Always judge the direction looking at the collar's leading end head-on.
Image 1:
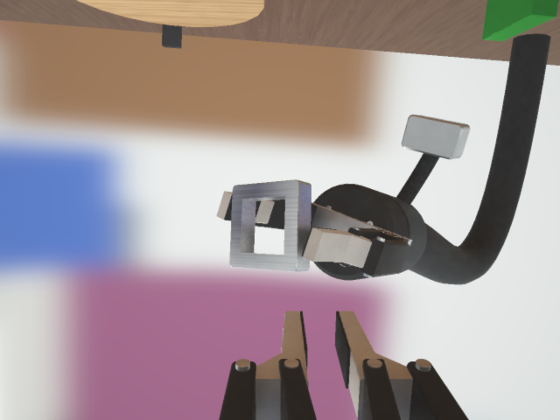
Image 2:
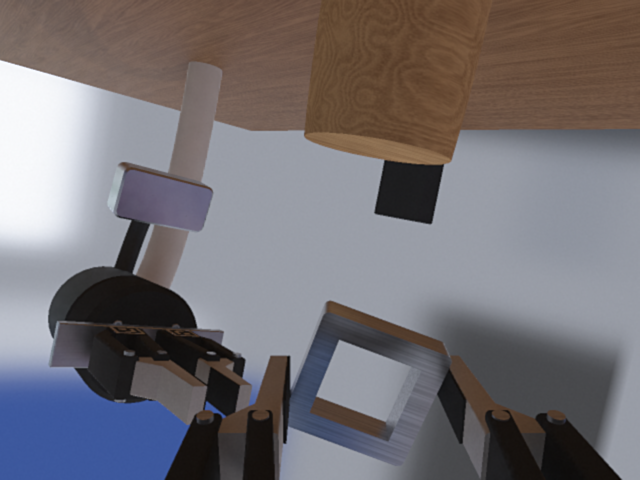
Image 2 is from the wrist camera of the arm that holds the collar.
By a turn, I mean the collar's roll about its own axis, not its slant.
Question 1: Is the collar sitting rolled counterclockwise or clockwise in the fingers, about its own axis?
Counterclockwise

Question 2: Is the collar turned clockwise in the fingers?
No

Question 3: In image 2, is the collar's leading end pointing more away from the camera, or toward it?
Away
